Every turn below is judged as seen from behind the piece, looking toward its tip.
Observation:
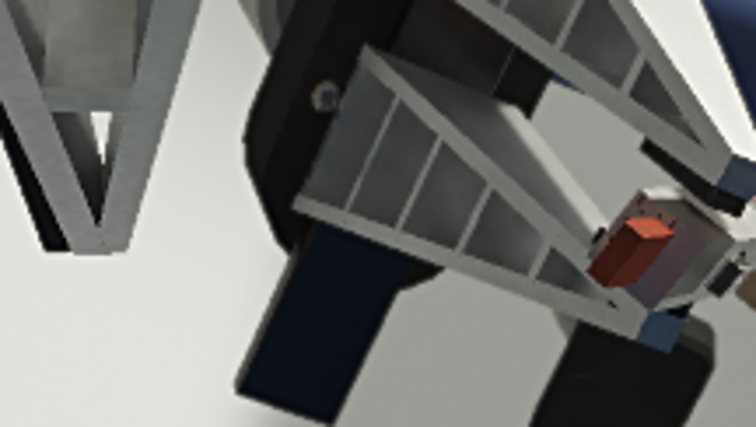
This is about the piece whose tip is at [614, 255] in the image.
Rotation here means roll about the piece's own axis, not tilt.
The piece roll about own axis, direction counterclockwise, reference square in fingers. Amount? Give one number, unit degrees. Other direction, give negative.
11

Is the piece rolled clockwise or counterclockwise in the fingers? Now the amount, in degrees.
11 degrees counterclockwise

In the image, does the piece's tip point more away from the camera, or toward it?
Toward
